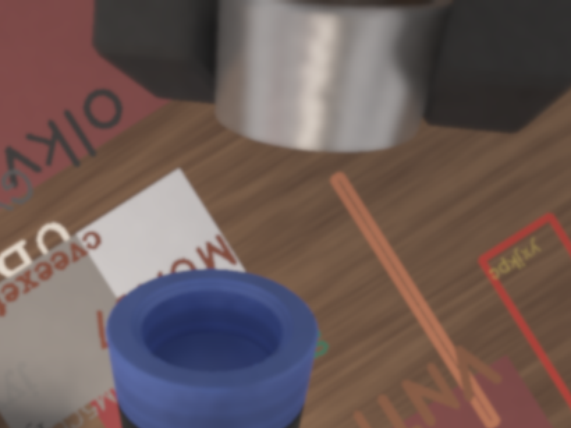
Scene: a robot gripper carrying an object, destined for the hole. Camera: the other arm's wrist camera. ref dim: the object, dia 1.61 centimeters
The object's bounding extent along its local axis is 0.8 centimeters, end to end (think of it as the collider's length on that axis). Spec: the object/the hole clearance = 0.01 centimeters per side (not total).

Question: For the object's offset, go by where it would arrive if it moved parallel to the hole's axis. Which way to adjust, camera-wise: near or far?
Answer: Far.
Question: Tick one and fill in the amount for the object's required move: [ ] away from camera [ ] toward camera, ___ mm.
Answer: Away from camera, 1.7 mm
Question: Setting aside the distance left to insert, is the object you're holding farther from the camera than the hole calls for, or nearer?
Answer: Nearer
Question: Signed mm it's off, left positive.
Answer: -8.2 mm
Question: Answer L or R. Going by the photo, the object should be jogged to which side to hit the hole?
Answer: L
